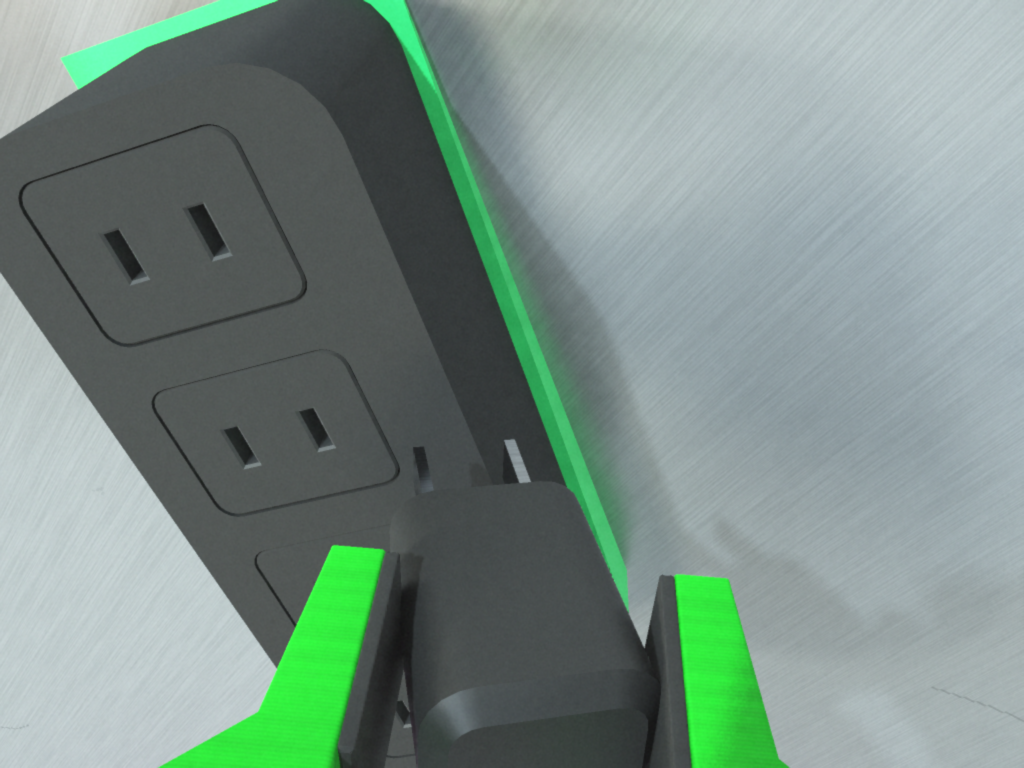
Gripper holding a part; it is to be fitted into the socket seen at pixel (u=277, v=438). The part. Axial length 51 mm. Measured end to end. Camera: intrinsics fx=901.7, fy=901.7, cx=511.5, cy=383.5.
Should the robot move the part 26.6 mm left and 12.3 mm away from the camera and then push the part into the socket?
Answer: No. Swing the part's rear end 12.5° left and 9.5° away from the camera, pivoting on its tip. Twist it 20.6° counterclockwise, as seen from its rear end. Then make that move, and push it straight in.
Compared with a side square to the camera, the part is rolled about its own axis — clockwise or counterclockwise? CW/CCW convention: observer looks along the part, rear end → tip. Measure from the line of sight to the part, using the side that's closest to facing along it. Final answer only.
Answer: clockwise
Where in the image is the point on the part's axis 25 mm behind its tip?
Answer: [496, 578]
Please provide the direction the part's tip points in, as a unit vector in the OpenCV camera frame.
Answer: [-0.20, -0.48, 0.86]
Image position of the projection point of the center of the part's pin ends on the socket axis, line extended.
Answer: [263, 471]
